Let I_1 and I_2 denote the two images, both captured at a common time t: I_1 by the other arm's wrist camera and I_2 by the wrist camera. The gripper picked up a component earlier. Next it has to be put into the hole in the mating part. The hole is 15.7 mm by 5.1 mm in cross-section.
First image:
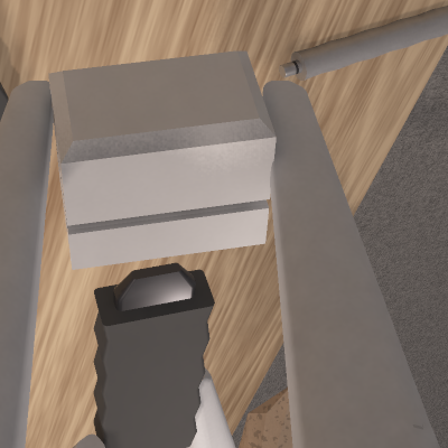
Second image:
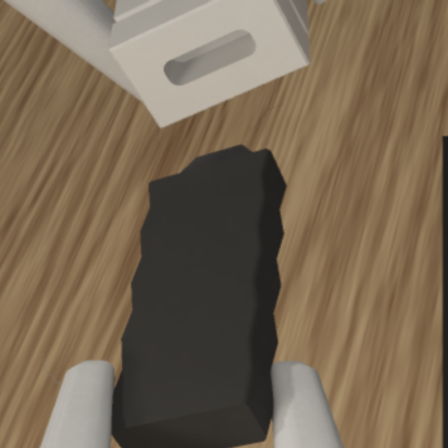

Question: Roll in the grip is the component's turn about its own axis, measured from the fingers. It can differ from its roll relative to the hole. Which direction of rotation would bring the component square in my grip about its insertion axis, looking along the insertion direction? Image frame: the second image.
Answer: Clockwise

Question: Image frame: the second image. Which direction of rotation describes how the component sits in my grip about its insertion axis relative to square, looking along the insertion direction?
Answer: Counterclockwise

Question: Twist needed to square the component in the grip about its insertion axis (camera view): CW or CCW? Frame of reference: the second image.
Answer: CW

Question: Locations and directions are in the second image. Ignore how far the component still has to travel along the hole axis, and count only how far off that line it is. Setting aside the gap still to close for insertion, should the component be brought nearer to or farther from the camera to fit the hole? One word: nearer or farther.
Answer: nearer

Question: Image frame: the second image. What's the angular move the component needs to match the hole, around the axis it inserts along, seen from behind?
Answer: 5.3 degrees counterclockwise

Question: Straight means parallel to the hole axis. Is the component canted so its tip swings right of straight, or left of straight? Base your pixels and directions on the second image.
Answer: Right

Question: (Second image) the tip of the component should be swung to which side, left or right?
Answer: left

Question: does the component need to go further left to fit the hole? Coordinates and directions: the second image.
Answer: yes

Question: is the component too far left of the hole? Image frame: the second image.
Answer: no

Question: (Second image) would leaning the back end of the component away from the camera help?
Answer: no
